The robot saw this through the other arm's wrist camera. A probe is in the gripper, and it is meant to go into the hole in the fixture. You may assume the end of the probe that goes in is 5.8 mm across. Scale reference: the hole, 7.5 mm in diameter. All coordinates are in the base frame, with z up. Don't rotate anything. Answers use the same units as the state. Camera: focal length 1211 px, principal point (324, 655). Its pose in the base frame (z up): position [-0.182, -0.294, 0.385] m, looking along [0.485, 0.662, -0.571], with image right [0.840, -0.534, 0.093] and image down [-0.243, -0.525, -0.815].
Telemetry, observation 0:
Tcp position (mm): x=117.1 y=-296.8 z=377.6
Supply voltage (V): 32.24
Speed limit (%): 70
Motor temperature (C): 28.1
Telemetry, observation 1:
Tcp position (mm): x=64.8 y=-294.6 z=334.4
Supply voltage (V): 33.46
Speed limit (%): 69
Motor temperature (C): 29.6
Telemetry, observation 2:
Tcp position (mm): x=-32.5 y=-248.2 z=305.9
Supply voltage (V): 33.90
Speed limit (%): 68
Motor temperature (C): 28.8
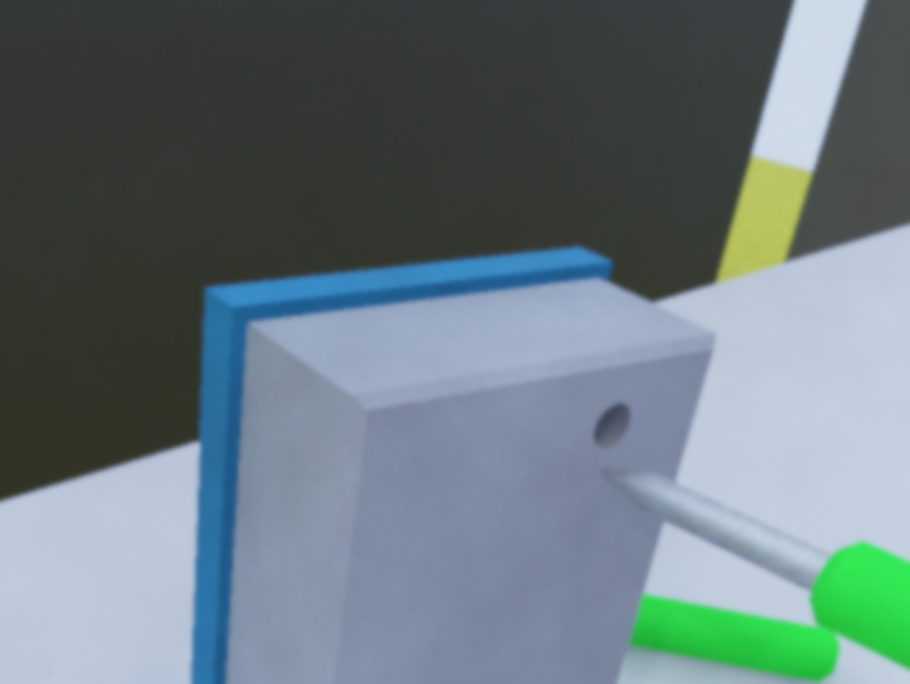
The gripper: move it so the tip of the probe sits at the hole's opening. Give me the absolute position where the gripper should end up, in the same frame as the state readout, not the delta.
x=-31.0 y=-246.7 z=312.3
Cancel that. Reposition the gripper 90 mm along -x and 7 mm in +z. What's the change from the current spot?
x=-90.0 y=0.0 z=7.0
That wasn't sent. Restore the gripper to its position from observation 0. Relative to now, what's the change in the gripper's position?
x=149.6 y=-48.6 z=71.7
